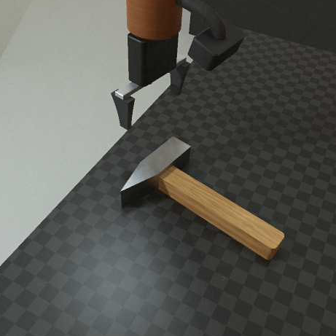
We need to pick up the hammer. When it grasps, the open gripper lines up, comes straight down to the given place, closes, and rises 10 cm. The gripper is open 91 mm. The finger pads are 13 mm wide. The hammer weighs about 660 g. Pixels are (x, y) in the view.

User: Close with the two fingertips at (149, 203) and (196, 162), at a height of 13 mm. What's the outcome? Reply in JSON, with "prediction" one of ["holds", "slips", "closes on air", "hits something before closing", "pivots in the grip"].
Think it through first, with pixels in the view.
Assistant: Way in: clear.
The fingers overlap it by 9 mm from their tips.
Width at the pads: 25 mm
Once gripped, the pads press on it head-on.
Weight: about 660 g
Center of mass: (163, 171), 21 mm horizontally from the middle of where it's gripped
The pads can hold that.
Answer: {"prediction": "holds"}
